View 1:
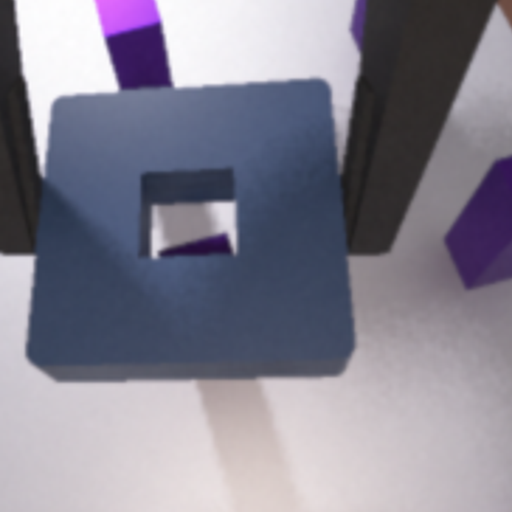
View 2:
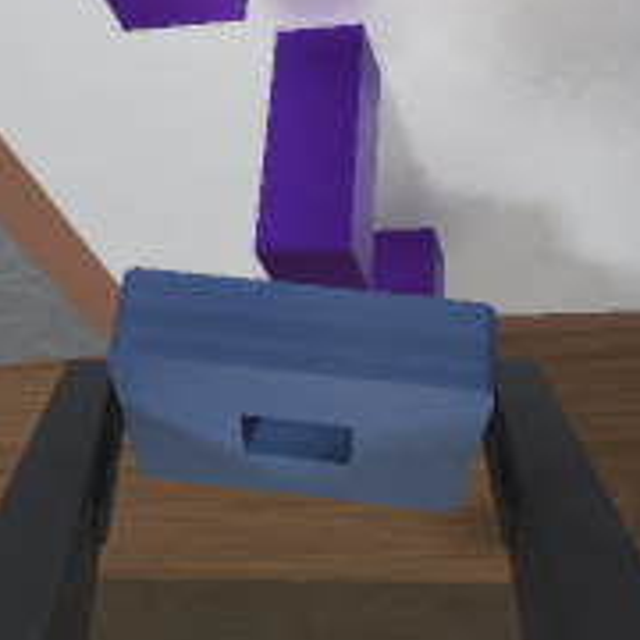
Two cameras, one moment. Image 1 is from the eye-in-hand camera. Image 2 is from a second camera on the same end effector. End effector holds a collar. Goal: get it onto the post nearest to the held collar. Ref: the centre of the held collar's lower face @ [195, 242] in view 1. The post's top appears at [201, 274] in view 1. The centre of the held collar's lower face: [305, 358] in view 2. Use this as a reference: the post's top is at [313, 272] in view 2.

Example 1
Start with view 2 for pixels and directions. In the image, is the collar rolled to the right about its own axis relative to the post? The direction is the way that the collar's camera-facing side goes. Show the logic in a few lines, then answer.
Across its leading end, its midline runs from [138, 340] to [476, 376]
Matched to the post, that would run from [147, 357] to [475, 358]
So it's rolled about 14° to the right
So: Yes
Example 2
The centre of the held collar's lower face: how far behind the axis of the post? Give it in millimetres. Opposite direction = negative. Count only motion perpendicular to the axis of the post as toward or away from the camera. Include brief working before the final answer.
View 2: leading end at [305, 358], post at [313, 272]
View 1: leading end at [195, 242], post at [201, 274]
Let g be the gap along the axis, d the offset away from view 2's camera, and s the offset to the right in view 2
s ≈ -0.2 mm
In view 2 it looks 10.3 mm out along the axis: 0.9 g + 0.43 d = 10.3
In view 1 it looks 4.8 mm out along the axis: 0.35 g - 0.92 d - 0.18 s = 4.8
Solving: g = 11.8 mm, d = -0.7 mm
So: -0.7
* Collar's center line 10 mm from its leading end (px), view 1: [187, 212]
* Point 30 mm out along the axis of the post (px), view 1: [185, 189]
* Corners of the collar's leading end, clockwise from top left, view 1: [70, 132], [324, 117], [348, 377], [48, 384]
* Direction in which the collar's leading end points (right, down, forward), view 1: [0.11, 0.40, 0.91]
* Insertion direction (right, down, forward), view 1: [0.08, 0.39, 0.92]
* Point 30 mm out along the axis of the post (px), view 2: [296, 511]
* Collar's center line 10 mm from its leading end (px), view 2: [297, 438]
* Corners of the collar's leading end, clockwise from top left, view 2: [122, 264], [498, 302], [458, 435], [152, 401]
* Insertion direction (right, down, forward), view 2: [0.09, -0.82, 0.56]
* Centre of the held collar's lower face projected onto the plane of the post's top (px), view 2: [312, 270]
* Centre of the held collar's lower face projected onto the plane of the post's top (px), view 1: [200, 270]
